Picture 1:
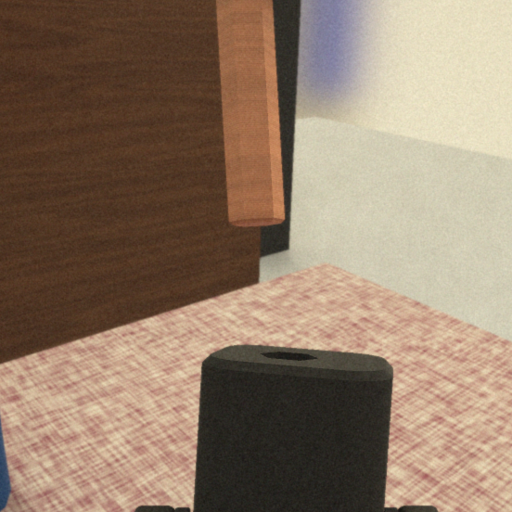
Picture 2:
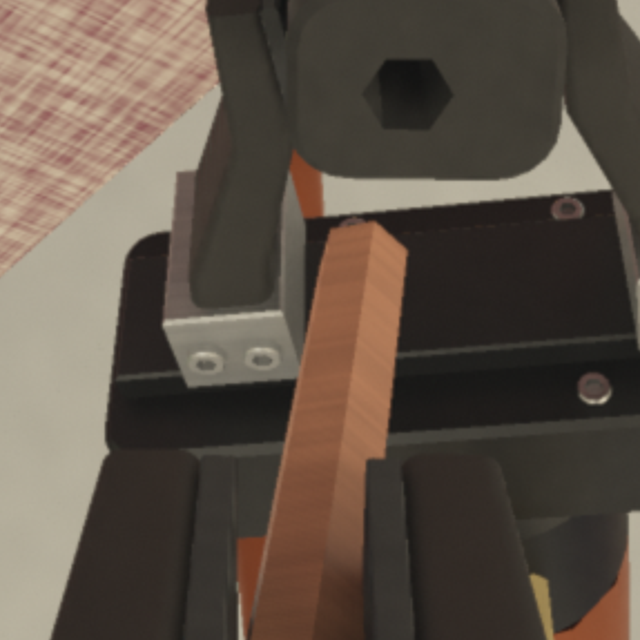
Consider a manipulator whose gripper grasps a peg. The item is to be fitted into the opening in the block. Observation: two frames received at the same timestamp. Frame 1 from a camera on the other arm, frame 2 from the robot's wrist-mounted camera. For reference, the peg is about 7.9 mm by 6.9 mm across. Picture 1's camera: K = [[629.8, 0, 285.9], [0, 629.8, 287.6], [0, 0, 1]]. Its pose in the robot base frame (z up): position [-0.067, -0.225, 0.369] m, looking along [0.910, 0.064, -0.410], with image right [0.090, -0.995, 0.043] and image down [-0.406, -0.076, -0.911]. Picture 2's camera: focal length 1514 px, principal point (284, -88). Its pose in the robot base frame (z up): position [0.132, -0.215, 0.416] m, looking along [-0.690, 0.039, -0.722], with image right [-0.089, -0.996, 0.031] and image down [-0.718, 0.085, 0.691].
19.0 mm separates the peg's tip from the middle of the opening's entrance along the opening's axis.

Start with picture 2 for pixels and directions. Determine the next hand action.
Swing the peg's rear end 7° right, pivoting on its leading end. Turn it 17° clockwise, as seen from its rear end. Shift the peg 5 mm right and 5 mm toward the camera. Then slide it straight in.
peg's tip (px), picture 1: (257, 224)
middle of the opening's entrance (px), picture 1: (288, 355)
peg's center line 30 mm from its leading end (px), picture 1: (245, 11)
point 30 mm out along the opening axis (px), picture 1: (301, 155)
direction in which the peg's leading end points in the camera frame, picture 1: [0.06, 1.00, 0.01]
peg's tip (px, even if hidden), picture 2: (363, 254)
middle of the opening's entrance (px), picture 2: (407, 94)
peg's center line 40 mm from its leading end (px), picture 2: (308, 611)
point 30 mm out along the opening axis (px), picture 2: (429, 272)
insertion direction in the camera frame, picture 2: [0.02, -0.36, 0.93]
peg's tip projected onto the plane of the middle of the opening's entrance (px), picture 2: (358, 145)
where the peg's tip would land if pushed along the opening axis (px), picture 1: (249, 358)
